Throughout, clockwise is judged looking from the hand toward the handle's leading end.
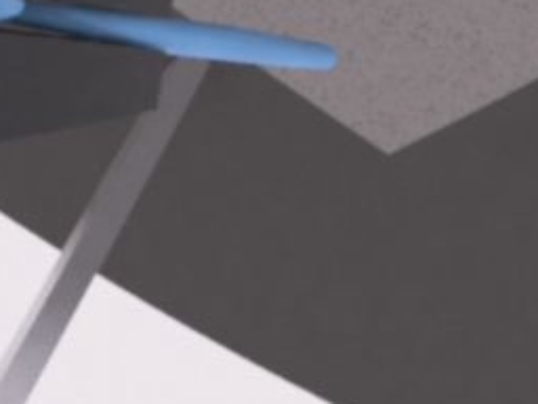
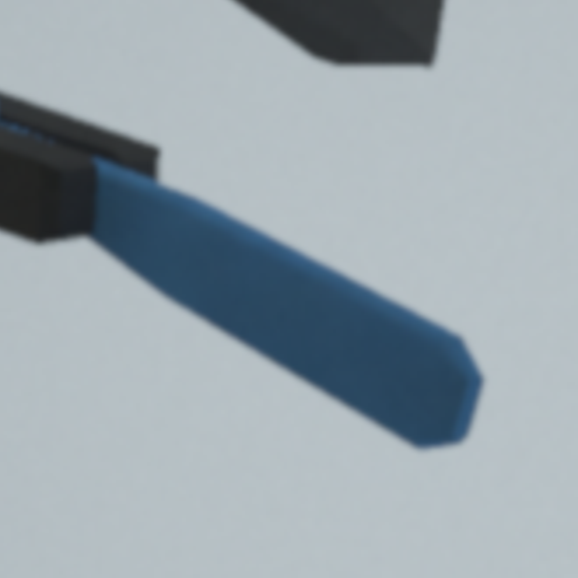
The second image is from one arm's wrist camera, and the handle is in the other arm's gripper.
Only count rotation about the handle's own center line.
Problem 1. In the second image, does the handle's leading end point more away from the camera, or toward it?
toward
